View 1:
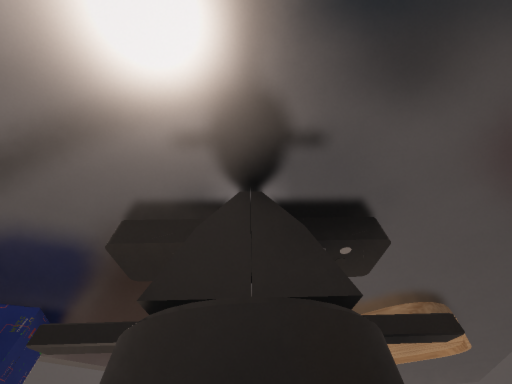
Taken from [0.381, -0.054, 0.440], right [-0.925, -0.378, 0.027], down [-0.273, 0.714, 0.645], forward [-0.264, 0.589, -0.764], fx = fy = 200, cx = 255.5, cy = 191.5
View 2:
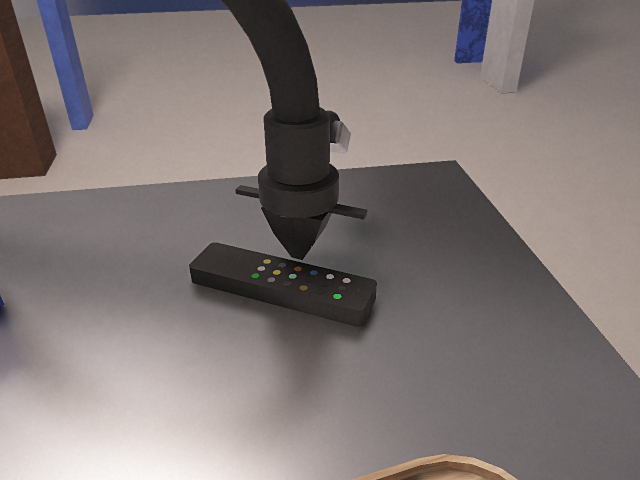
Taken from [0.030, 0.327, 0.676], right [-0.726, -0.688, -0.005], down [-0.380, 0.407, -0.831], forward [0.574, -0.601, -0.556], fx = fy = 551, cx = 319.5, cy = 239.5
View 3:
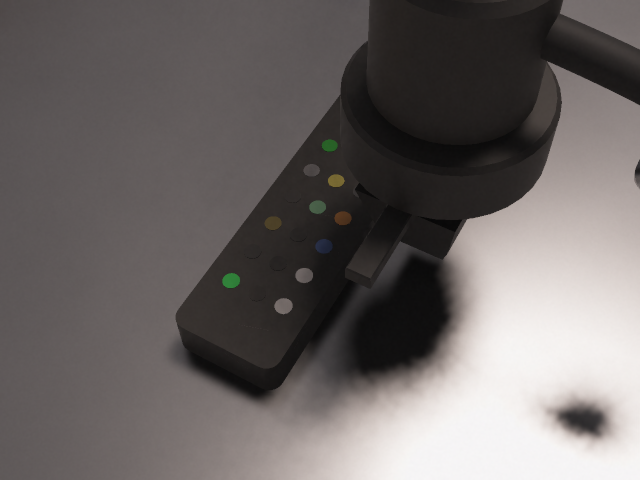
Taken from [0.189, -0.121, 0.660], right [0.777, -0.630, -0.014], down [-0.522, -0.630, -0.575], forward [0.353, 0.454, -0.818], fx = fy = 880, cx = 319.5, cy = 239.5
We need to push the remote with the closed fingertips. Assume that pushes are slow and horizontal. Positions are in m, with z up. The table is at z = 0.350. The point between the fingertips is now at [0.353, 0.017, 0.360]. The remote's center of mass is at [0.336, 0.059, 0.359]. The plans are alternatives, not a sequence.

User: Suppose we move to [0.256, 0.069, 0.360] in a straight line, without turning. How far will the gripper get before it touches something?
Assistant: About 0.016 m

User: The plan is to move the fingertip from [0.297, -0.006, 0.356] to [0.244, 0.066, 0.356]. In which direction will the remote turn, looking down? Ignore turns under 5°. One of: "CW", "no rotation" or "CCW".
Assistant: CW

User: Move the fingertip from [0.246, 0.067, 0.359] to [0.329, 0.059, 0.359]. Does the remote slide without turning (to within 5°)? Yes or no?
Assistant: No

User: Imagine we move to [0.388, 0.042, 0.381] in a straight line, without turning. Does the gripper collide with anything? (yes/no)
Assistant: no

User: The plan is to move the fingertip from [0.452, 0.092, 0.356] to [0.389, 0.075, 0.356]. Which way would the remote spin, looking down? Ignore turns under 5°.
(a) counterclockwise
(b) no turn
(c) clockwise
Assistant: b

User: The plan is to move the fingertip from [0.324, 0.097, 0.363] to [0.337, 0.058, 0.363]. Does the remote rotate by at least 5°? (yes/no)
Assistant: no
